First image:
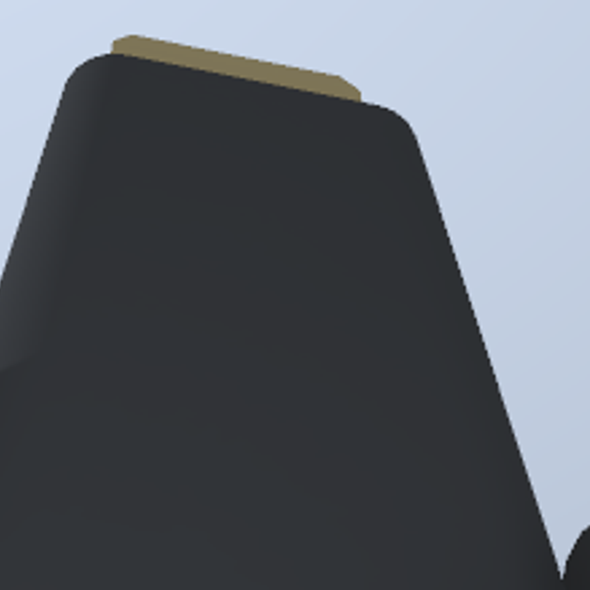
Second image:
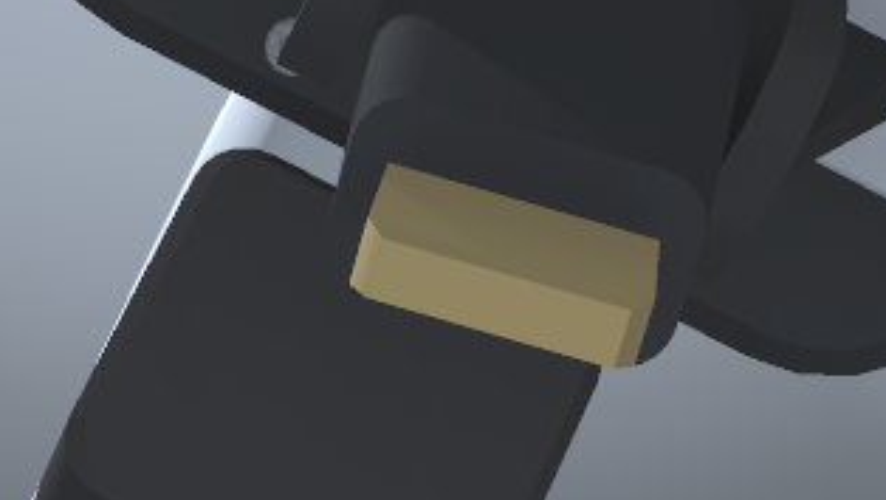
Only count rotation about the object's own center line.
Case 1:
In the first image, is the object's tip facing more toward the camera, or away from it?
away
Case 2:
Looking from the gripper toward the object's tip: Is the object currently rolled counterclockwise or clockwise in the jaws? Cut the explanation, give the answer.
clockwise
